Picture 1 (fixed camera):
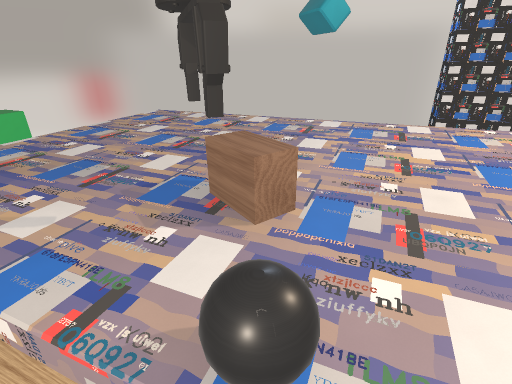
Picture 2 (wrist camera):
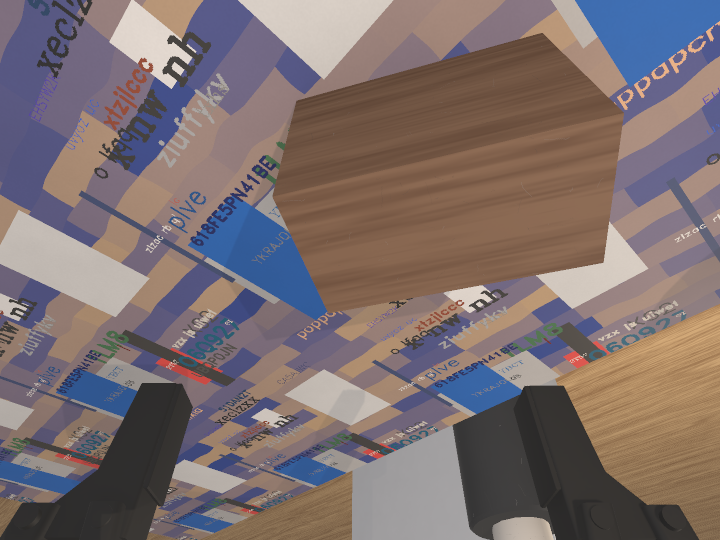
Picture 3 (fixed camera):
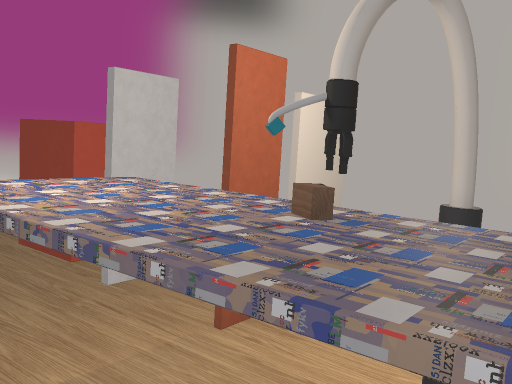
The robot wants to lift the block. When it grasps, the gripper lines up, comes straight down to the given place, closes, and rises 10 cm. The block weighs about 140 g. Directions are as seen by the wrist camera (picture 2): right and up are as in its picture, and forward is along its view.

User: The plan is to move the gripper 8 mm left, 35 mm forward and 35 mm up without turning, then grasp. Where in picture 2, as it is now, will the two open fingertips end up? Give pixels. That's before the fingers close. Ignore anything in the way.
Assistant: (202, 267) and (460, 269)

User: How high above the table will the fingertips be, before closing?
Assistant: 40 mm

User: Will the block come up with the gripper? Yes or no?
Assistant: No
